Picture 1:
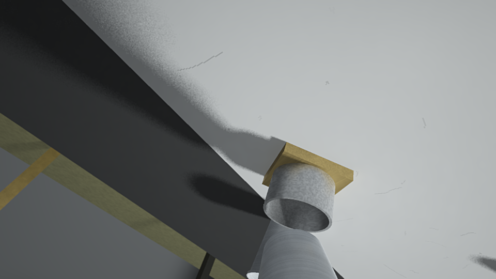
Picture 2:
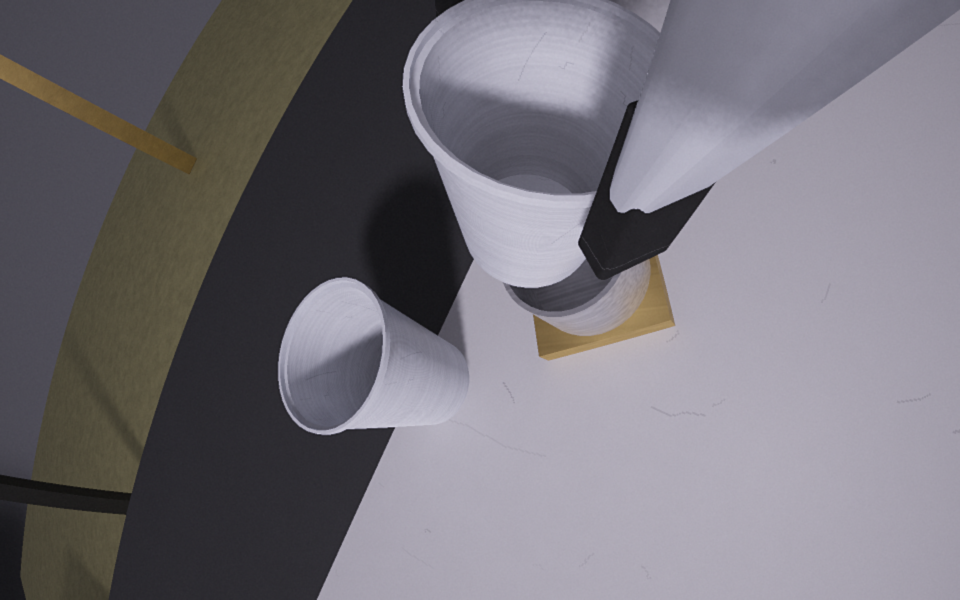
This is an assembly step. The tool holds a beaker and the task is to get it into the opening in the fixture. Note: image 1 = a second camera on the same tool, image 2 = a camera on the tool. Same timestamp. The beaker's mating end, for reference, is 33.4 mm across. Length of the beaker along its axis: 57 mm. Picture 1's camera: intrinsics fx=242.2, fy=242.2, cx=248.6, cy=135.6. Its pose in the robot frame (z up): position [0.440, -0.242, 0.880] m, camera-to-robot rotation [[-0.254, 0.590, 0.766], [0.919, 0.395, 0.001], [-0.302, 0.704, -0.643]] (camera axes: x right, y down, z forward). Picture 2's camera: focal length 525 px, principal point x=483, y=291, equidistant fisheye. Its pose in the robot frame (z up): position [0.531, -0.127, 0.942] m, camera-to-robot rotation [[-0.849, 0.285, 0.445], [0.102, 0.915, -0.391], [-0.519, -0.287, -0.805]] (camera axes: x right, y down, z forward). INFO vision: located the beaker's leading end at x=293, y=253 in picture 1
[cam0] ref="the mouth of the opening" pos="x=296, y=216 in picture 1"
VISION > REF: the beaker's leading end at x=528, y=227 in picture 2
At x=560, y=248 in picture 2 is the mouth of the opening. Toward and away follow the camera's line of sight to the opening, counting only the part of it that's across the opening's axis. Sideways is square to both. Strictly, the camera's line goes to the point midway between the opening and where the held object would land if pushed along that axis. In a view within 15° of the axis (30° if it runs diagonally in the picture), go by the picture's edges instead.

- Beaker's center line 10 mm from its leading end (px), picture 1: x=295, y=268
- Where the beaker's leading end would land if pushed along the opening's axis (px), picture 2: x=561, y=255
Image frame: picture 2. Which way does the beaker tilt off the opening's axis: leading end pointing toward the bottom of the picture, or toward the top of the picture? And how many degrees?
Down, 24°
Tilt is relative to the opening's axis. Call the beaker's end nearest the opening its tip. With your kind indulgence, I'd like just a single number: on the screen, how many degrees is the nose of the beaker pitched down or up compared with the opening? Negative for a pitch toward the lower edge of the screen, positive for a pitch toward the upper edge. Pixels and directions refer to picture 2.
-24°
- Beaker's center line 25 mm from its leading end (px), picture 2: x=537, y=175
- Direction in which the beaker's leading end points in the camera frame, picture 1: [0.08, -0.32, 0.94]
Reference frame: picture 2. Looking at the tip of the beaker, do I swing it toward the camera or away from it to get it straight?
Toward
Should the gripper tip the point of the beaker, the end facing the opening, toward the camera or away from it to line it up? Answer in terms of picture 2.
Toward the camera
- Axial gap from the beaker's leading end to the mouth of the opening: 21.7 mm
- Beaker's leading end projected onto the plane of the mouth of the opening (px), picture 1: x=299, y=217
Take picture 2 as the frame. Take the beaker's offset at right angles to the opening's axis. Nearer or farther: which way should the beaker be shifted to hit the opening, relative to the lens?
Farther
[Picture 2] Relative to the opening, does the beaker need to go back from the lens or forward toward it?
Back from the lens, 2.0 mm.
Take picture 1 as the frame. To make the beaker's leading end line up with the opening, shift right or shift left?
Left
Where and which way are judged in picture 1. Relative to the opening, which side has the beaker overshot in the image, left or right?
Right
